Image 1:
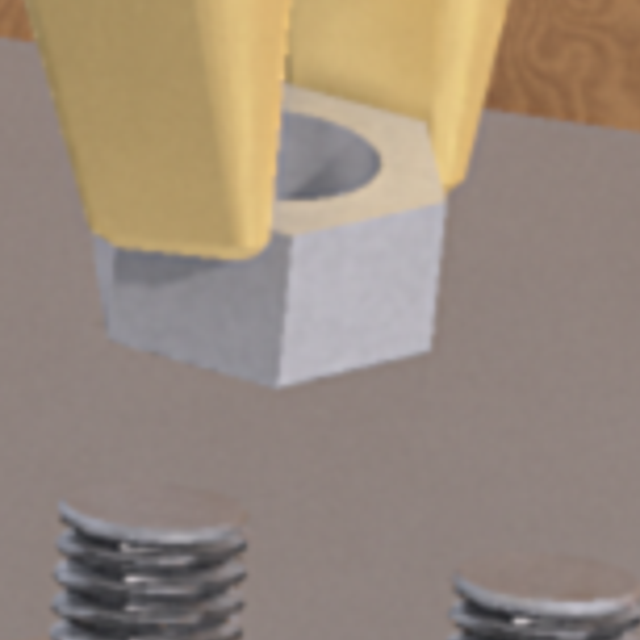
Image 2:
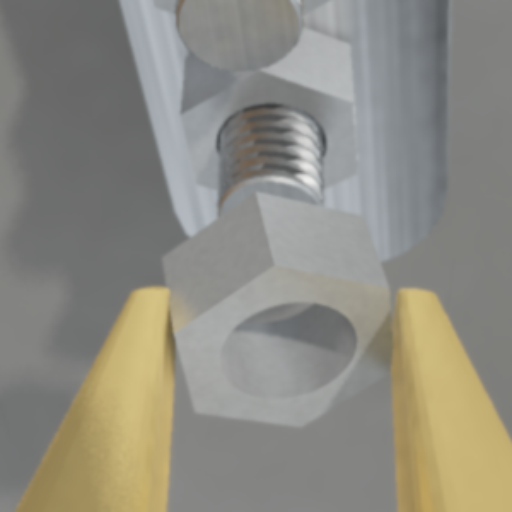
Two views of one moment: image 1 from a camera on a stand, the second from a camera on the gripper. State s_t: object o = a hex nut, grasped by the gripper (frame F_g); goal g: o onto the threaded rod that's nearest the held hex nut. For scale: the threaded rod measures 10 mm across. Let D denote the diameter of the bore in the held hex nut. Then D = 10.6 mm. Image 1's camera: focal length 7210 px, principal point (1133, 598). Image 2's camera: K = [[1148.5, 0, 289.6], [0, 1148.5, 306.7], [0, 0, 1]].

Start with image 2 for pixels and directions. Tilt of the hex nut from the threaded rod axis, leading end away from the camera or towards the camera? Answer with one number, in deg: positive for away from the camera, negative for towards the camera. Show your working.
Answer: If it were straight, the hex nut would be seen about 51° from end-on
It's seen about 44° from end-on
Its back end leans 51 - 44 = 7° towards the camera, so its leading end points away from the camera
So: 7
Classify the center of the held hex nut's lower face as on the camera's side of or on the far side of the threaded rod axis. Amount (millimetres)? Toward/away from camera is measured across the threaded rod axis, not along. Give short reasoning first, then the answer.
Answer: Image 2: leading end at (269, 276), threaded rod at (270, 216)
Image 1: leading end at (260, 307), threaded rod at (154, 505)
Let g be the gap along the axis, d the offset away from image 2's camera, and s the offset to the right in image 2
s ≈ 0.0 mm
In image 2 it looks 4.8 mm out along the axis: 0.74 g + 0.67 d = 4.8
In image 1 it looks 4.6 mm across the axis (right is positive): -0.86 d - 0.51 s = 4.6
Solving: g = 11.3 mm, d = -5.3 mm
So: Camera's side, 5.3 mm
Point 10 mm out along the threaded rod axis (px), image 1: (167, 314)
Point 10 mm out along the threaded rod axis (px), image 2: (269, 303)
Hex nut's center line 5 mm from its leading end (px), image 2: (280, 319)
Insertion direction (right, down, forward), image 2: [0.00, -0.79, 0.61]
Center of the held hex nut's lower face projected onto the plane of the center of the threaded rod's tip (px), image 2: (271, 174)
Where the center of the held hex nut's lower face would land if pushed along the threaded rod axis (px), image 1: (245, 525)
